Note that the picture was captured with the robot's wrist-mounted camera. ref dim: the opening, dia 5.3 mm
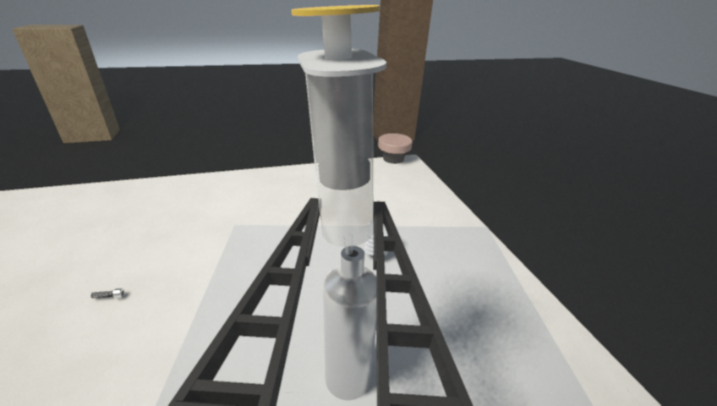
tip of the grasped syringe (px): (349, 252)
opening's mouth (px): (352, 253)
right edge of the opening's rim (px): (358, 253)
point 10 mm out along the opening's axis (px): (353, 236)
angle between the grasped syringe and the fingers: 94°
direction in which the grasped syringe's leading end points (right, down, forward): [0.04, 0.85, 0.52]
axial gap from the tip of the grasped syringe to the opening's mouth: 0.0023 m
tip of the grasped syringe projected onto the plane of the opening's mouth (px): (348, 256)
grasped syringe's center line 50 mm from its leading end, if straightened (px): (352, 154)
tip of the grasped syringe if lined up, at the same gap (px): (353, 249)
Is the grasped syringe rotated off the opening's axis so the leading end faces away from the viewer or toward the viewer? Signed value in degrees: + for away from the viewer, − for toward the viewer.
-1
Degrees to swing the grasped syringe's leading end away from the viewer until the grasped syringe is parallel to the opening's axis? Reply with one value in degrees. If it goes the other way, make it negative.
1
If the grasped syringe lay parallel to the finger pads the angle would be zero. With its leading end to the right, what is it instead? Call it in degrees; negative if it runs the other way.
4
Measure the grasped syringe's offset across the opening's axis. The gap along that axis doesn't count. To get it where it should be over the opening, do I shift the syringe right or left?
right
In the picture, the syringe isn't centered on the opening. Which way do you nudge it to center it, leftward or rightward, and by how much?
Rightward, 1.8 mm
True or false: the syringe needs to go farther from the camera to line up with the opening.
True
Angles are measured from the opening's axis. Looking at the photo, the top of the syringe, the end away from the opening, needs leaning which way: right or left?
right
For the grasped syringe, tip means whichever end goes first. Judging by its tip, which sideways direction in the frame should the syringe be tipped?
Left
